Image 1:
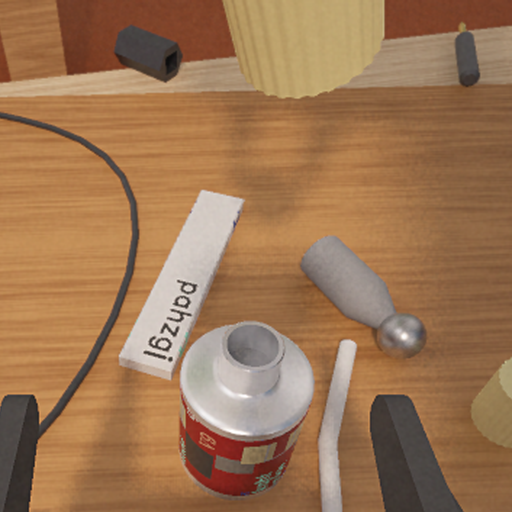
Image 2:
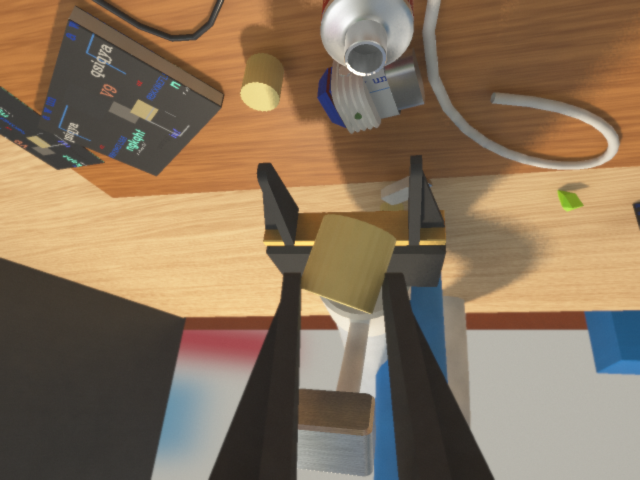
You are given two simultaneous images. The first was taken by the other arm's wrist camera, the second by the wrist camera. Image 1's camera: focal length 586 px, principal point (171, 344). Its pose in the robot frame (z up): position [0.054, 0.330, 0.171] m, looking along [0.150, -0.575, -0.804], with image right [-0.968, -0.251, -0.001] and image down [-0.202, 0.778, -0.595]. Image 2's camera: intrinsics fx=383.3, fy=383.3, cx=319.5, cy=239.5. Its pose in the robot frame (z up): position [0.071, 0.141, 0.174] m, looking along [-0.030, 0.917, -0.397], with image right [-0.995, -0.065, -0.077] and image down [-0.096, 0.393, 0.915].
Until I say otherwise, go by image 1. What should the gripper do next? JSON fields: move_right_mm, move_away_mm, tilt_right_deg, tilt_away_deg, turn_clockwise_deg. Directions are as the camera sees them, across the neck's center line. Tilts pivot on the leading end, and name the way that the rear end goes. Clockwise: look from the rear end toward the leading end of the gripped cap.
{"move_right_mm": 0.1, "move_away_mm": -4.3, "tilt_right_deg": 15, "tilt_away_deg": 15, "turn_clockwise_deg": 0}

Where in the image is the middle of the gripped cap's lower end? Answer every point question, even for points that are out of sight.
(308, 44)

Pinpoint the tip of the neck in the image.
(253, 345)

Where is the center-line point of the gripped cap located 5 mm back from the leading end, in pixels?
(305, 15)

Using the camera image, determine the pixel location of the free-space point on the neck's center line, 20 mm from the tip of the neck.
(263, 290)

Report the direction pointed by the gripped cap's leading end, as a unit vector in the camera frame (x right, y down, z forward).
[0.31, 0.41, 0.86]

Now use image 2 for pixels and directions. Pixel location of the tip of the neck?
(365, 59)

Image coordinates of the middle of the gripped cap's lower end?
(359, 229)

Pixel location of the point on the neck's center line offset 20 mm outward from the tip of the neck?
(363, 101)

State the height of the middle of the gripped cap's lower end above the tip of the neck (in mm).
71.1 mm

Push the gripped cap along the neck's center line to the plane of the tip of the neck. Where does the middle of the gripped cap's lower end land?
(366, 49)

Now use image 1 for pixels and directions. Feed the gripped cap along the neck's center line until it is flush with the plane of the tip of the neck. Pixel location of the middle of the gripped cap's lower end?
(255, 331)
